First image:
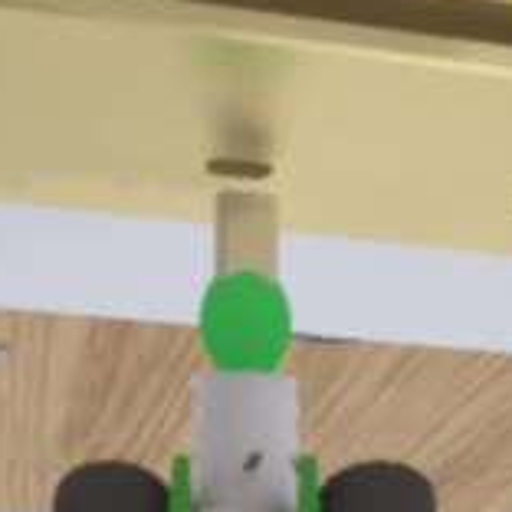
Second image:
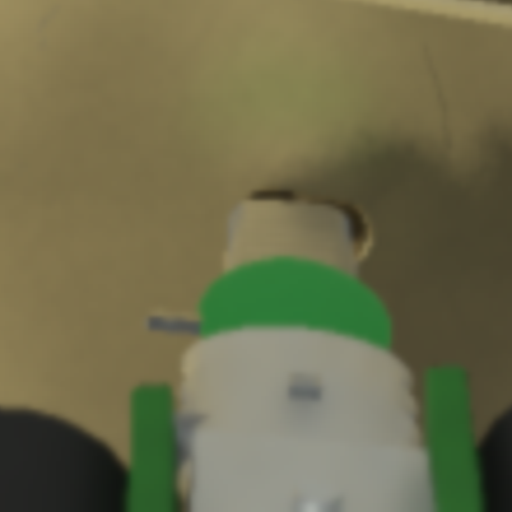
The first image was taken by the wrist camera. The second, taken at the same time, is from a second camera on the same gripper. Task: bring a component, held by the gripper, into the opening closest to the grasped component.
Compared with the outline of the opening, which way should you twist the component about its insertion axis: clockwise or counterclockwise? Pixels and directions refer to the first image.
Twist it clockwise.

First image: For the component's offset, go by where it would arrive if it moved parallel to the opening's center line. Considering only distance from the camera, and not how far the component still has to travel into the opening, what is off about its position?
It is too far from the camera

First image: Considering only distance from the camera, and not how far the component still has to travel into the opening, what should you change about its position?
Move it closer to the camera

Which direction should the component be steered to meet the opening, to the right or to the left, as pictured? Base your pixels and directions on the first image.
It should be steered to the left.
